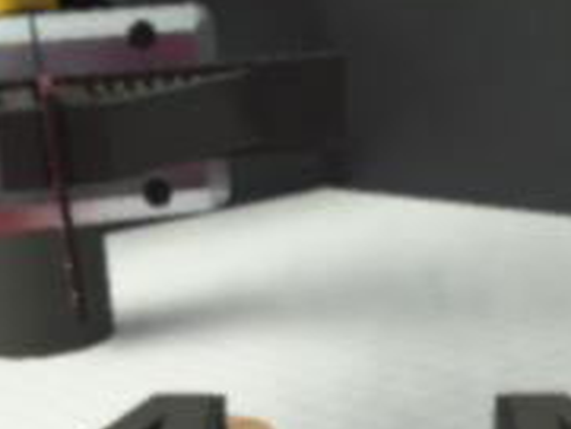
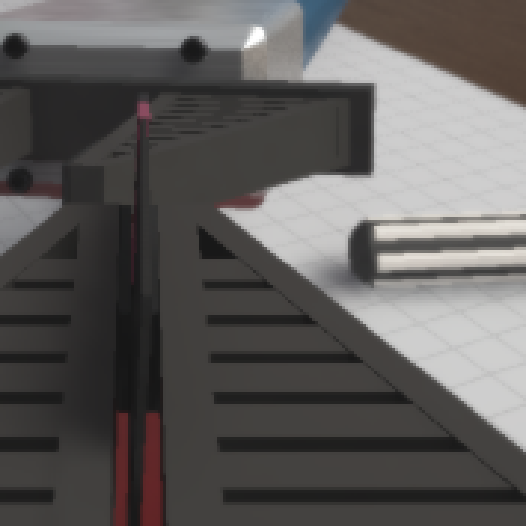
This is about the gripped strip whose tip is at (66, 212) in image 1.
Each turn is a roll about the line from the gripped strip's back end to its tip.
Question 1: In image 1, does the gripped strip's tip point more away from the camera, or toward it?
toward

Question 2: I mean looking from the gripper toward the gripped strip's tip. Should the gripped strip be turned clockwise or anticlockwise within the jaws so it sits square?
anticlockwise
